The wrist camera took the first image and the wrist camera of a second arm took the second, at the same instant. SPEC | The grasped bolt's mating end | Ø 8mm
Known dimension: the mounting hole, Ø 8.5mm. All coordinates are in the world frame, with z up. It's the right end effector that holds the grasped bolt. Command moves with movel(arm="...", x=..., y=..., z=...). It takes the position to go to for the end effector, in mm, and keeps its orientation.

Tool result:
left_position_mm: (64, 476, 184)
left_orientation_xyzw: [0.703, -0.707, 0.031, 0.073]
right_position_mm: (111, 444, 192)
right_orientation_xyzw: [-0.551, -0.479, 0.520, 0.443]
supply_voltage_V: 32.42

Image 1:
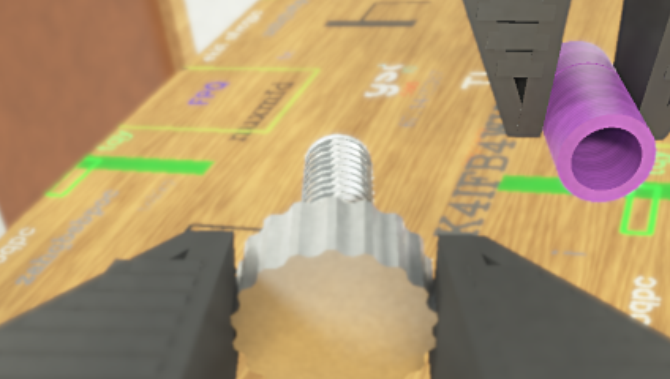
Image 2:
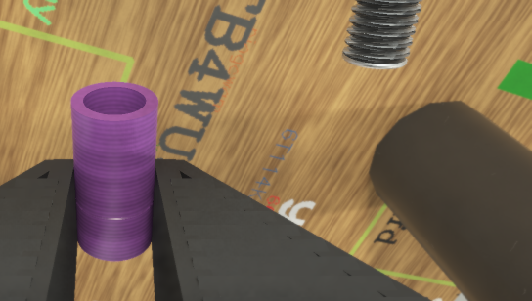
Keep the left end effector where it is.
movel(arm="left", x=64, y=476, z=184)
